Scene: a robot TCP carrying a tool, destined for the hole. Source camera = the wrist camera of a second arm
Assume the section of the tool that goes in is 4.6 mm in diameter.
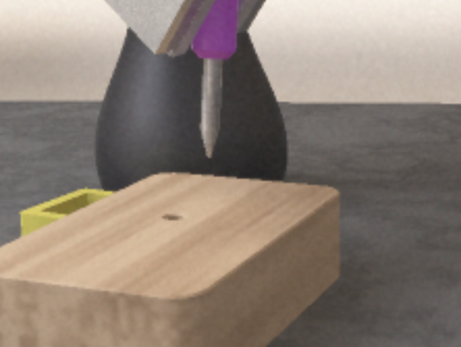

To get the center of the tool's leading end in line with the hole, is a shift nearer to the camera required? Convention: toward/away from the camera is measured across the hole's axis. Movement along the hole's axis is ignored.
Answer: yes
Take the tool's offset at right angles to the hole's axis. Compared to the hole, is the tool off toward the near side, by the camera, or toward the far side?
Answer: Toward the far side, 6.0 mm.
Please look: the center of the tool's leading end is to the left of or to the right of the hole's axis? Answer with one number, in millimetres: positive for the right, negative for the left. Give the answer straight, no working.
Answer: 8.8
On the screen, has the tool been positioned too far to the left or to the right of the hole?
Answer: It has been positioned too far to the right.
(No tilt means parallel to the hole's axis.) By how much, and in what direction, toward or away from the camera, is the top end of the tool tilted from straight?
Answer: 5° away from the camera
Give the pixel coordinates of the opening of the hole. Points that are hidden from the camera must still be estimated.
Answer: [174, 216]
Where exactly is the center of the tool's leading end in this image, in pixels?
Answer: [208, 157]
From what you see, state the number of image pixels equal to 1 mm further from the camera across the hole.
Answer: 1.1
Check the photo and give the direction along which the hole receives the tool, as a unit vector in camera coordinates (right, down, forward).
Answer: [0.00, 0.94, 0.33]
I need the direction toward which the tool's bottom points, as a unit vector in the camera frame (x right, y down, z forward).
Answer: [-0.07, 0.97, 0.24]
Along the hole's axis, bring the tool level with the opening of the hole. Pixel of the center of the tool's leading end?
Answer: [210, 209]
